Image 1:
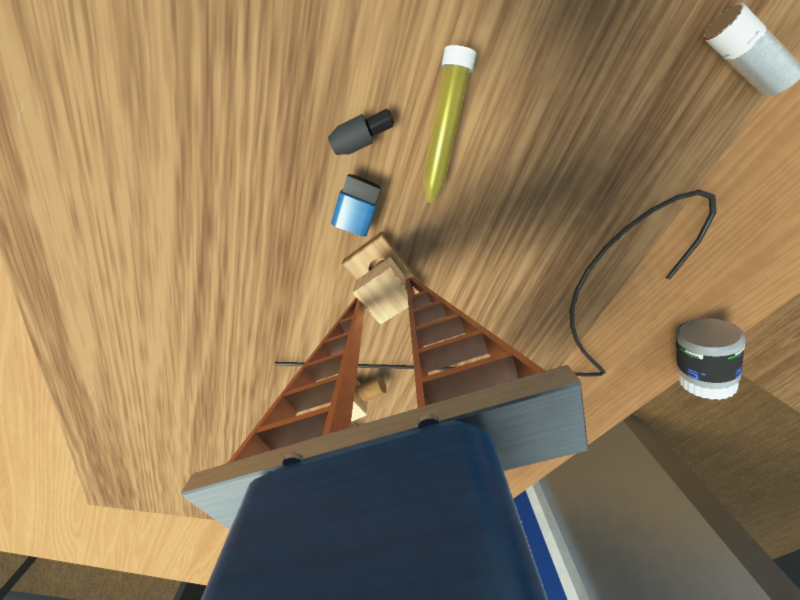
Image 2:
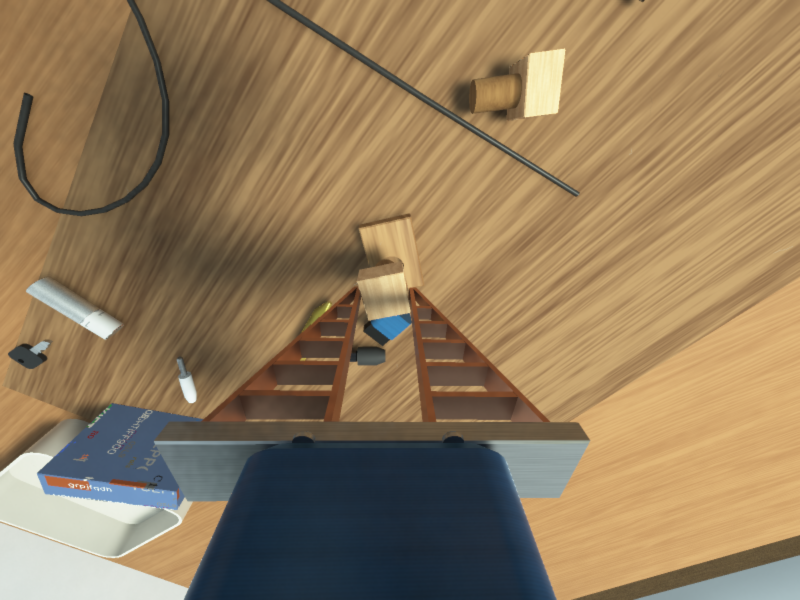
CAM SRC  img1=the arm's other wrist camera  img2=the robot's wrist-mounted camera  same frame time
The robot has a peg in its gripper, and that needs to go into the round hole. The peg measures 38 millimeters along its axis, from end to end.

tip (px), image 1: (386, 269)
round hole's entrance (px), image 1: (380, 269)
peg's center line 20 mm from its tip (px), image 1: (385, 283)
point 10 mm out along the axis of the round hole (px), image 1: (380, 275)
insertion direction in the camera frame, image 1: [-0.03, -0.48, 0.87]
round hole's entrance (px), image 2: (392, 267)
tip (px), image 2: (386, 269)
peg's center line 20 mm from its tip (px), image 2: (385, 282)
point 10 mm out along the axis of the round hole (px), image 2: (392, 273)
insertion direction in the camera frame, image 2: [-0.03, -0.47, 0.88]
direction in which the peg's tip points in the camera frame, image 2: [-0.03, -0.48, 0.88]
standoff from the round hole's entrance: 3.5 mm
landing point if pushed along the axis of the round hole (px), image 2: (386, 267)
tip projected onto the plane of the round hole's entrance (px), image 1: (386, 267)
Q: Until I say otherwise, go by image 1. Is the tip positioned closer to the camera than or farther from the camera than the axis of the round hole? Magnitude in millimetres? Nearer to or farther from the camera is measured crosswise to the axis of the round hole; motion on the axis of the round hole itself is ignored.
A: 1.7 mm closer
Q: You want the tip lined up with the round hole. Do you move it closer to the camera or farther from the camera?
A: farther
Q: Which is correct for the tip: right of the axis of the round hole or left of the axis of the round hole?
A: right
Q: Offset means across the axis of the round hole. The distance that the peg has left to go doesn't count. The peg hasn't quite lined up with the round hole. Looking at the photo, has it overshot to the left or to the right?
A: It has overshot to the right.
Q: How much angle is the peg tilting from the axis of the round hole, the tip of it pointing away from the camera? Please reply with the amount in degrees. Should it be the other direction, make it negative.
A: 1
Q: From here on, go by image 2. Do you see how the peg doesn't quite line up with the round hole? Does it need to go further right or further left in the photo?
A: It needs to go further right.
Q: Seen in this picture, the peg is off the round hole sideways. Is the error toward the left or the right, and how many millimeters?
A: Toward the left, 3.9 mm
